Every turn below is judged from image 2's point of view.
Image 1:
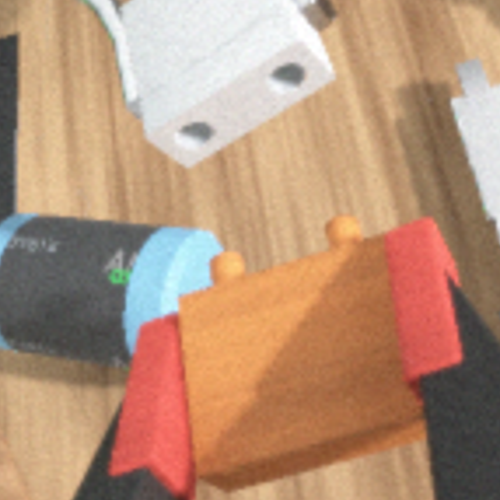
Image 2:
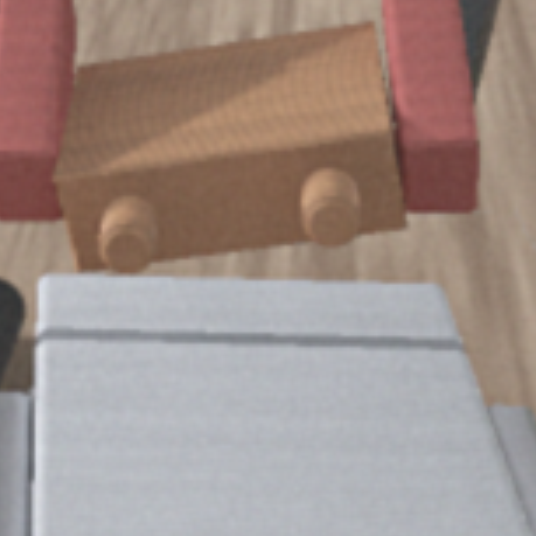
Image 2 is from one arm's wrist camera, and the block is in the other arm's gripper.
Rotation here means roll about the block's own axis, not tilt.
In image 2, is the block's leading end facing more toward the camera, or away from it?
toward
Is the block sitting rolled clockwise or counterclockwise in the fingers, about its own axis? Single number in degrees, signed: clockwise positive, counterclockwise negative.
-7
